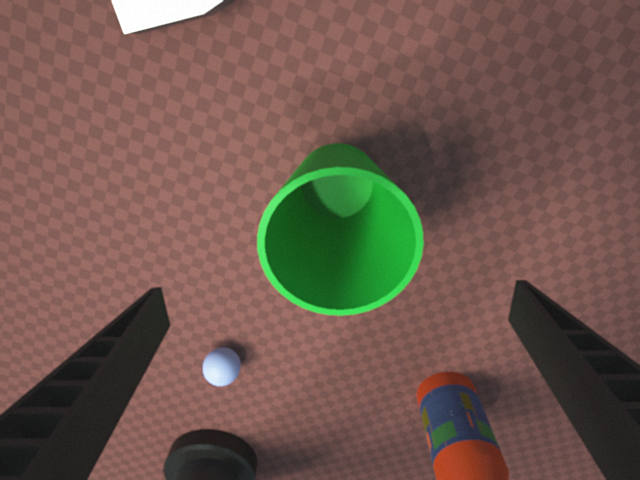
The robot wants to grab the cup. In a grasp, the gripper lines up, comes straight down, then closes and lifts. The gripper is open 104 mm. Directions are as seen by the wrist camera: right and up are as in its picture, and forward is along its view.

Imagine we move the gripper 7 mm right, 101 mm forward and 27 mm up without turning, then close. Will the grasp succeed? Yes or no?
Yes

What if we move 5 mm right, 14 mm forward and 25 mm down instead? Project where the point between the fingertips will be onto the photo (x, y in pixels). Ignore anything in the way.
(348, 373)

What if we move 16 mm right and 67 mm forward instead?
(364, 281)
